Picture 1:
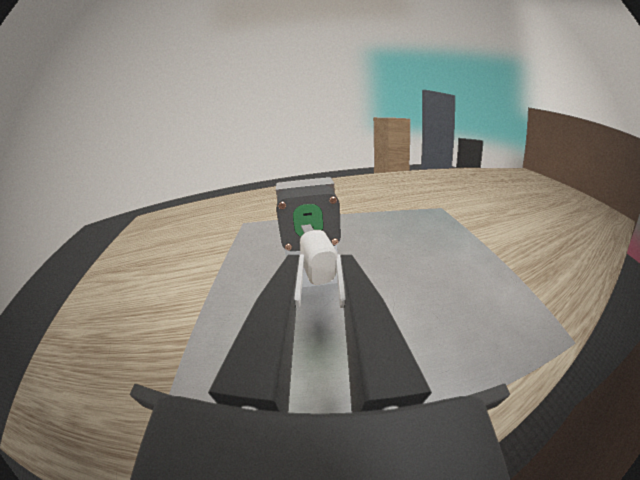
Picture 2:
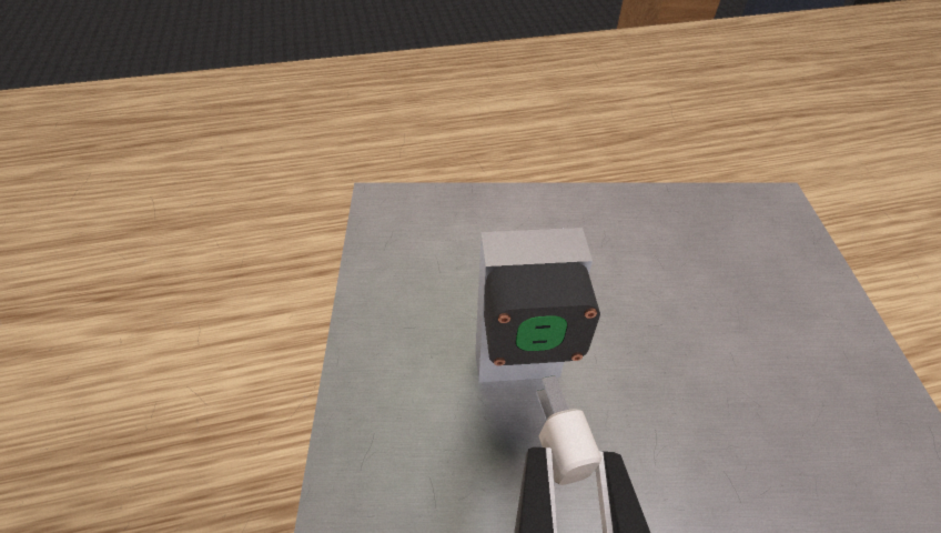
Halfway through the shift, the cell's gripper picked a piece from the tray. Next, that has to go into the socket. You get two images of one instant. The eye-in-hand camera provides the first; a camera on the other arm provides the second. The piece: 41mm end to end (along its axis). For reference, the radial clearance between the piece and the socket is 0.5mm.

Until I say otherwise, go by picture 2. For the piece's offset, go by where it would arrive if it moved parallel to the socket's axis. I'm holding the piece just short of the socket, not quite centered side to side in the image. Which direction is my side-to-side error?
Leftward.

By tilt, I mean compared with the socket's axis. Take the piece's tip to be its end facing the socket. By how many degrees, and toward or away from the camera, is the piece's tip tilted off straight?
6 degrees, toward the camera.

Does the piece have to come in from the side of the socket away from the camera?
No

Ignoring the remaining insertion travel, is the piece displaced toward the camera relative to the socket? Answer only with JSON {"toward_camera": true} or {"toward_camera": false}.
{"toward_camera": true}

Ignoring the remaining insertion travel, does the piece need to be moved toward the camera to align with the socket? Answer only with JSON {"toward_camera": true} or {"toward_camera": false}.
{"toward_camera": false}

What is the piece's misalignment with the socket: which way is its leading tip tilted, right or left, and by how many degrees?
Left, 9 degrees

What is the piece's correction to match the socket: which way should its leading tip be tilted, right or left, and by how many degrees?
Right, 9 degrees

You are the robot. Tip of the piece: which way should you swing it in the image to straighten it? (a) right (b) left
a
